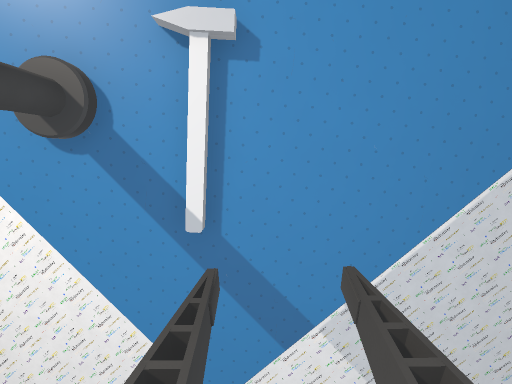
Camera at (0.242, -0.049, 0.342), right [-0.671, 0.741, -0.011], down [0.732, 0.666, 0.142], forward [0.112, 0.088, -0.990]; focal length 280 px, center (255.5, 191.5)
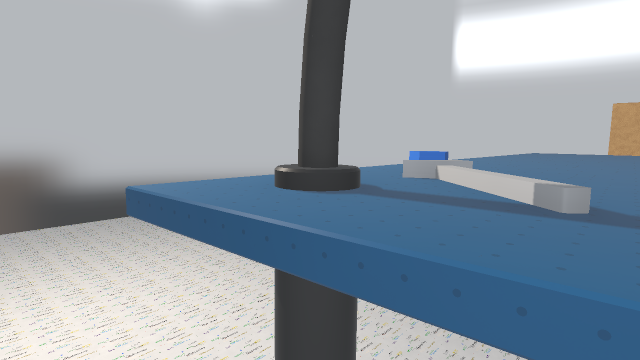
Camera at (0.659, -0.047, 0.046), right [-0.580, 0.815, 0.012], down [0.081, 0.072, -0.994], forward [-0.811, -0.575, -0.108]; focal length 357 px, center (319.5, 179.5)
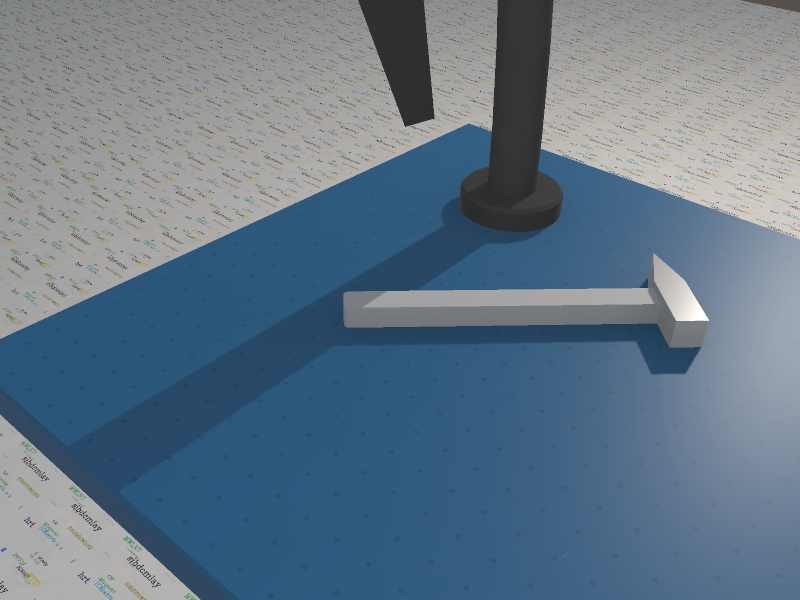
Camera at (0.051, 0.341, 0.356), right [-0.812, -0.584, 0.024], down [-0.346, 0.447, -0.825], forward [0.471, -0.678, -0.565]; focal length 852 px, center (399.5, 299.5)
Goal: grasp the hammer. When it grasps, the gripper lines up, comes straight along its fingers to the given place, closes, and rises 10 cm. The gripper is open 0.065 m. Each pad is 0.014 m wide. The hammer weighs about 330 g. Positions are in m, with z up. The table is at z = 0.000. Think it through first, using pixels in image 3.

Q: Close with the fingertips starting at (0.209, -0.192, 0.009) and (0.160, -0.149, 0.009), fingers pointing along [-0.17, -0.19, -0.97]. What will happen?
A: Open fingertips: (635, 291) and (678, 344)
Their height above the table: 0.009 m
Way in: clear.
The fingers overlap it by 0.013 m from their tips.
Width at the pads: 0.051 m
Once gripped, the pads press on it about 10° from head-on.
Weight: about 330 g
Center of mass: (648, 305)
The pads can hold that.
Answer: It's held firmly, and lifts cleanly.
